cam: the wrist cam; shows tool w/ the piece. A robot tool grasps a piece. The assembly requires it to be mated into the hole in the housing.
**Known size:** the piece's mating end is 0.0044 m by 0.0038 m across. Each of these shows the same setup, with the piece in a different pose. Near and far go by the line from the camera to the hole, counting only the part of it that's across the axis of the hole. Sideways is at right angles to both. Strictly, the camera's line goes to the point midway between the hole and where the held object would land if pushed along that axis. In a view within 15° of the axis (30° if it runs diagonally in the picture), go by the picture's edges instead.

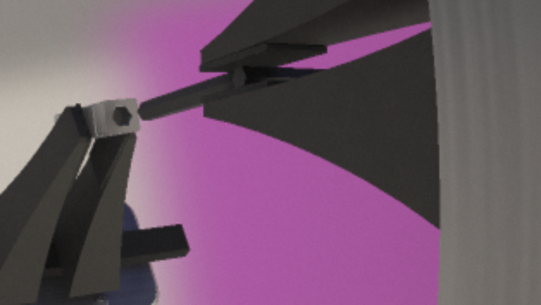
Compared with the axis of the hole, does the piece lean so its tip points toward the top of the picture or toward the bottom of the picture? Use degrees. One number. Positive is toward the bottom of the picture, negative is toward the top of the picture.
2
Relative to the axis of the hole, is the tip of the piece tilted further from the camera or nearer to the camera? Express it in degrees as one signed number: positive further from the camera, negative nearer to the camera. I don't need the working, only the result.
1

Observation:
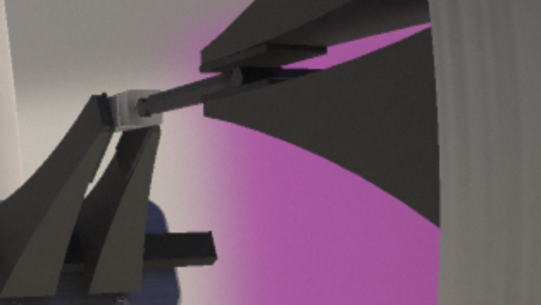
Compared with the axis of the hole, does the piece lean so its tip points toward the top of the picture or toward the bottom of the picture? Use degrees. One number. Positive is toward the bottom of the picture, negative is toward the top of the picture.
0
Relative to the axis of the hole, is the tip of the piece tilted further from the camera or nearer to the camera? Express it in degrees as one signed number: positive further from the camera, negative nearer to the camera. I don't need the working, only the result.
0

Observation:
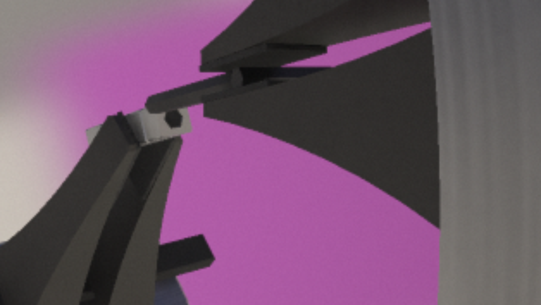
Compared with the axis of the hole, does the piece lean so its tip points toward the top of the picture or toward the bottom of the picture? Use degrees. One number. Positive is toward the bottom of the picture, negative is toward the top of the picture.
-2
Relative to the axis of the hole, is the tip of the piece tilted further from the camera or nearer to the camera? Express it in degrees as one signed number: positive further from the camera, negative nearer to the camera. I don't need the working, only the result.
10

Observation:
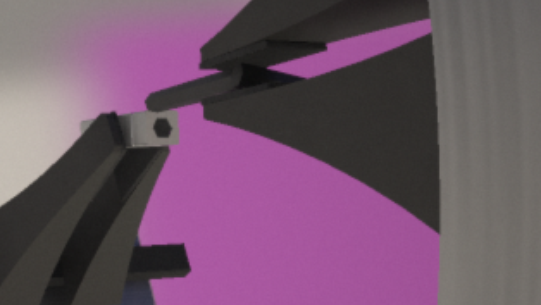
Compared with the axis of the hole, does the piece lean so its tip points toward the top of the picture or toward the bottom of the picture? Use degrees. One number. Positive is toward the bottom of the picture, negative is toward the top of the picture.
2
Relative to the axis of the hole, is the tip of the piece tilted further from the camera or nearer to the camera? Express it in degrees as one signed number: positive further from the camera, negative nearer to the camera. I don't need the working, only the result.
8

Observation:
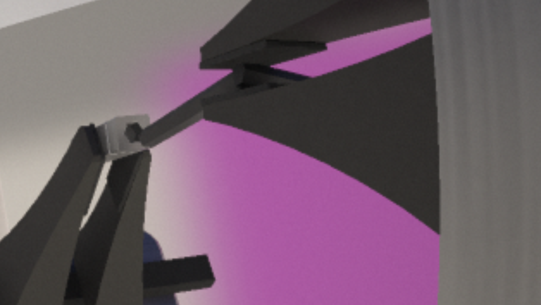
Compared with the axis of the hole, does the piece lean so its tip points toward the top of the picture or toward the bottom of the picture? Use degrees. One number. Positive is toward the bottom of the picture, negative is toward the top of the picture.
5
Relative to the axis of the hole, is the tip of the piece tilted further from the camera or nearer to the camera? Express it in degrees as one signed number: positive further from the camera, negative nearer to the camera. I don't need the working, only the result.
-3

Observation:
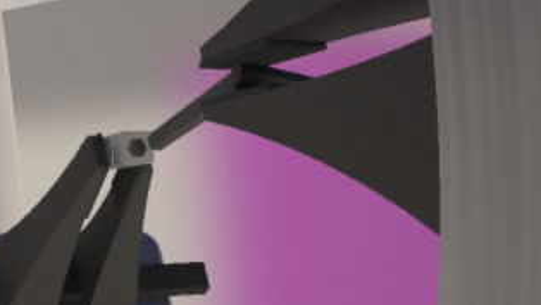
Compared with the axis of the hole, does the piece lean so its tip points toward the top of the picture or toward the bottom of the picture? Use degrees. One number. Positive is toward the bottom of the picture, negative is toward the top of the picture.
9

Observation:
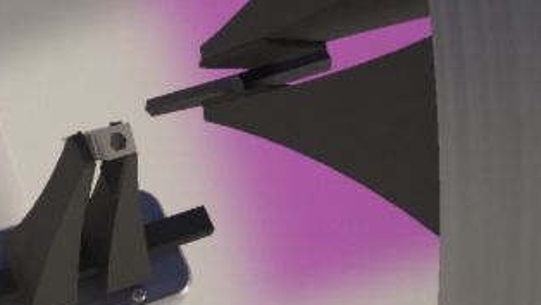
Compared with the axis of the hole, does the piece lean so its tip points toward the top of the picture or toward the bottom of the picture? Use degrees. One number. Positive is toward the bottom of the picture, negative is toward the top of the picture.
0
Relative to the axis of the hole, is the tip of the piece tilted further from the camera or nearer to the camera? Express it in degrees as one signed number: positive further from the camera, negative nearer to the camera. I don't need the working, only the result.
0

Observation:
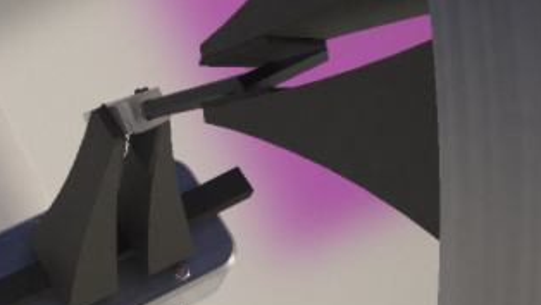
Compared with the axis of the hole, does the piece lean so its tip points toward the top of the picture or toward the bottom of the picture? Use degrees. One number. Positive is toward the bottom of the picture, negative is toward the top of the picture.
0
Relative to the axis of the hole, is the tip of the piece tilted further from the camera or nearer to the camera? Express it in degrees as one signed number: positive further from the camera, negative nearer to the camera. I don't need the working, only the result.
0
